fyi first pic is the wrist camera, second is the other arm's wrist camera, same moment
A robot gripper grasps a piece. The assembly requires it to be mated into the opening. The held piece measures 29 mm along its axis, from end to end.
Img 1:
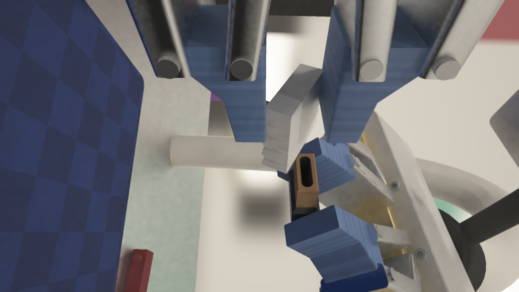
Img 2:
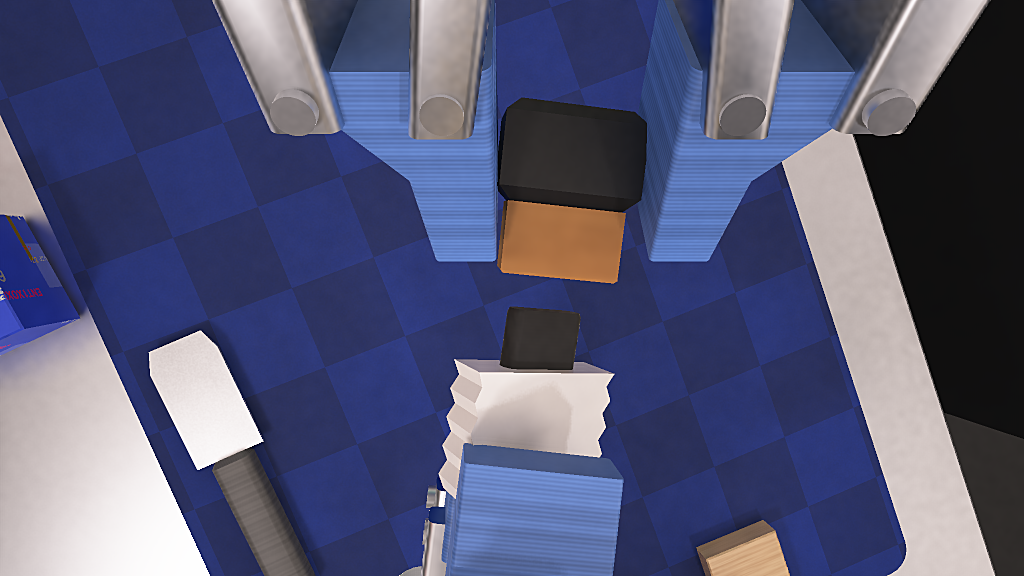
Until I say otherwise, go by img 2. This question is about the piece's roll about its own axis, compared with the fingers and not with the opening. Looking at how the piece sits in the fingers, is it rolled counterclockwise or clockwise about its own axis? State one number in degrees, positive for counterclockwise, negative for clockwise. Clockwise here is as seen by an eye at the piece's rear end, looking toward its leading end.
-26

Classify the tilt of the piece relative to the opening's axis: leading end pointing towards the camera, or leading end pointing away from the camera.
away

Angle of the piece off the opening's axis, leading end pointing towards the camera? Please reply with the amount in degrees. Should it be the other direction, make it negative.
-2

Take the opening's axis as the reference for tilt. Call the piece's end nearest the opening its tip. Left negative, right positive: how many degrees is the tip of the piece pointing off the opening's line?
2°

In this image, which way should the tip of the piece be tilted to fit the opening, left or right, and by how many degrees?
Left, 2 degrees

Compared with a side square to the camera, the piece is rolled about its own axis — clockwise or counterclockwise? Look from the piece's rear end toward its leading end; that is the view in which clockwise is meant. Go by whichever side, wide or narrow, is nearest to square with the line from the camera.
clockwise

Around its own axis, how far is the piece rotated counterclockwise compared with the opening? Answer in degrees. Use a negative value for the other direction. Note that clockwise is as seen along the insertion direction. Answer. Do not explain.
-26

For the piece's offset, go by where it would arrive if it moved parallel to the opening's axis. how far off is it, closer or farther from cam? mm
farther, 5.9 mm
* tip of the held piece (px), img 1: (289, 160)
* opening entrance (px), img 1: (306, 171)
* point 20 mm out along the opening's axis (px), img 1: (310, 130)
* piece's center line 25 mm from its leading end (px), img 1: (295, 100)
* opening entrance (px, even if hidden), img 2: (555, 275)
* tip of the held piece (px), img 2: (545, 310)
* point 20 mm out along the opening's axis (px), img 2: (539, 407)
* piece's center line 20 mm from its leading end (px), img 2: (527, 433)
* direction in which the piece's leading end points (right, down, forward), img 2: [0.14, -0.99, -0.07]
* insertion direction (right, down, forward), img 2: [0.11, -0.99, -0.11]
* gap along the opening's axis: 6.0 mm
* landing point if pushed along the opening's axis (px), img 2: (549, 272)
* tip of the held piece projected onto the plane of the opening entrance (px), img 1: (289, 171)
